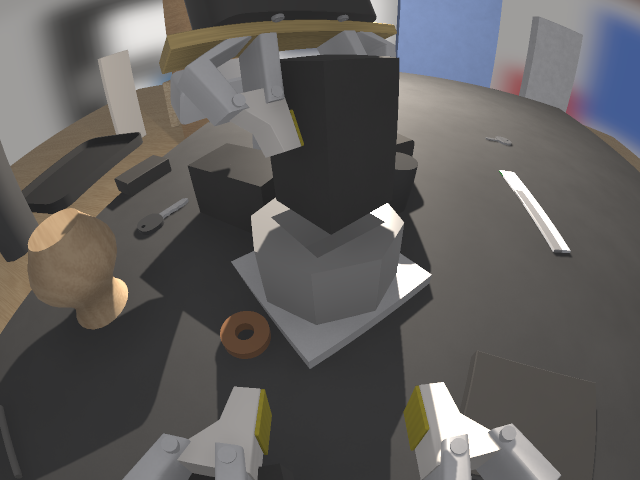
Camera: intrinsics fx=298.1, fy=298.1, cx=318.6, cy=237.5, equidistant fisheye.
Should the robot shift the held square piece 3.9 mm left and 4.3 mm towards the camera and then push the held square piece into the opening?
No. Roll the held square piece 4° clockwise, as seen from its tail end. Then make that move, and guide it straight in.
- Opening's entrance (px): (326, 219)
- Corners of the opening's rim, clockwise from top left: (270, 217), (333, 191), (385, 222), (317, 258)
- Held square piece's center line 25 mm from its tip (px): (332, 151)
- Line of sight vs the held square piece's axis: 60°
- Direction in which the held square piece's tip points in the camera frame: [0.05, 0.79, 0.61]
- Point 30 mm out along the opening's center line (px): (323, 163)
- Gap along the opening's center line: 8.6 mm
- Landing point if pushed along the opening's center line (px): (334, 214)
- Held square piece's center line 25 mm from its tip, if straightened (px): (332, 151)
